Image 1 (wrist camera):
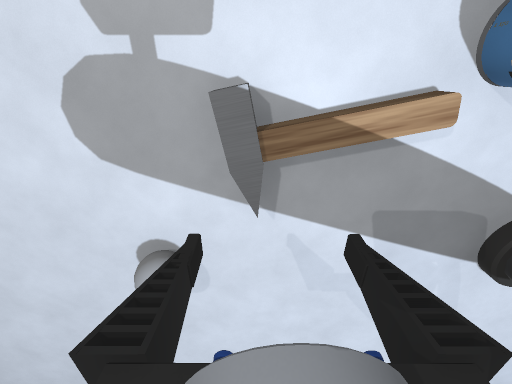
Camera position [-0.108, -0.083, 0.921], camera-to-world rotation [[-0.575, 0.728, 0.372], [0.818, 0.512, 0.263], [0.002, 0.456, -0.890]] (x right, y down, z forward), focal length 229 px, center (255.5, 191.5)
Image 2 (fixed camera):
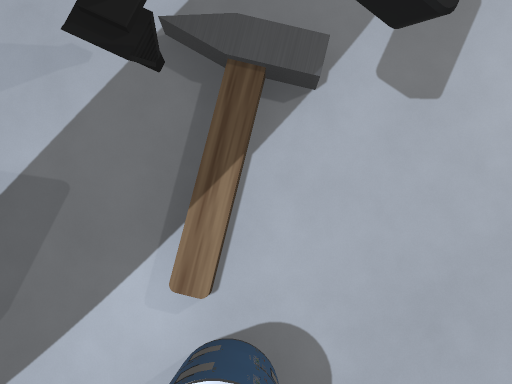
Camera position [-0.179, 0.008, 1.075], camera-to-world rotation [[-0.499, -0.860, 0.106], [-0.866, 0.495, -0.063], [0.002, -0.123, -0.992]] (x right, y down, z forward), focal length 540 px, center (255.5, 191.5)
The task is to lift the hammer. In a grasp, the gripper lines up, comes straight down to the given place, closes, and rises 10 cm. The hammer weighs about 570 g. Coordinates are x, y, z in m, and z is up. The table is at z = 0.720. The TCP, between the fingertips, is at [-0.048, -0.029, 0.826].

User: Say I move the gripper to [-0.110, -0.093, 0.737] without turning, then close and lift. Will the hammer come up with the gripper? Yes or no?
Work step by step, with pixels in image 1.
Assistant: Open fingertips: [191, 63] and [299, 64]
Their height above the table: 0.017 m
Way in: clear.
Between the pads: nothing. They close 0.007 m to the side of it.
Answer: No
